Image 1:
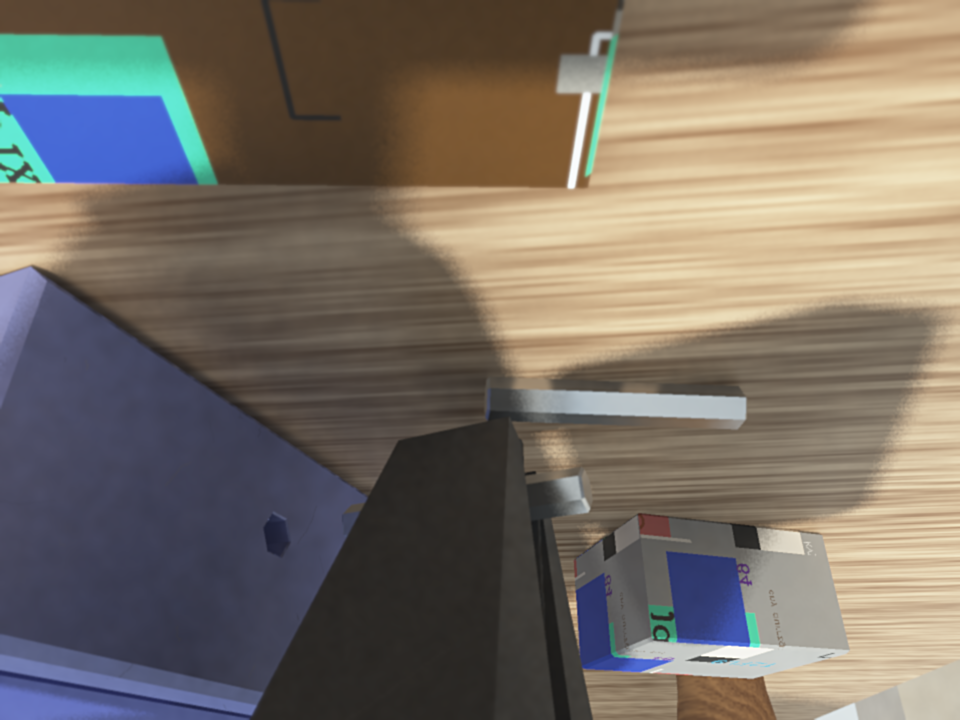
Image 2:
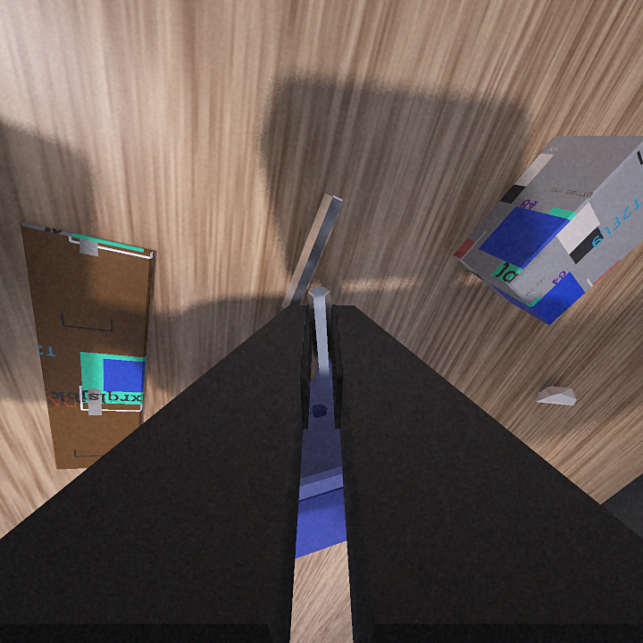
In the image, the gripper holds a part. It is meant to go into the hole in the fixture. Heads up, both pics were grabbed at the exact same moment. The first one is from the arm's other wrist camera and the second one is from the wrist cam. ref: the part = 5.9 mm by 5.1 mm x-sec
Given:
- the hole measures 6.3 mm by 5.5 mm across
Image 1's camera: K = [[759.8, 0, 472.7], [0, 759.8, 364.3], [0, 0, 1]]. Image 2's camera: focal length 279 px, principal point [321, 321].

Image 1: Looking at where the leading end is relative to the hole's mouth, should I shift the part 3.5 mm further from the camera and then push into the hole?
Not yet. That move goes the wrong way. Twist the part 15° anticlockwise, as seen from its back end. Shift the part 3.5 mm nearer to the camera. Then guide it straight in.
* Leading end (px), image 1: [350, 525]
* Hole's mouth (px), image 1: [277, 534]
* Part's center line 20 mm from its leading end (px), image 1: [479, 505]
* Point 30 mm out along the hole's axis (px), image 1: [469, 506]
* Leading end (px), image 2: [325, 385]
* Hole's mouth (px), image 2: [318, 410]
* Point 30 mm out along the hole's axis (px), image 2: [311, 341]
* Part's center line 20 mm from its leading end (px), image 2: [322, 336]
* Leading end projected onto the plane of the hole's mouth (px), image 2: [326, 405]
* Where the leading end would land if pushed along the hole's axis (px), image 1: [291, 534]

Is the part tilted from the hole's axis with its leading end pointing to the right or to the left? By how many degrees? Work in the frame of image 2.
0°
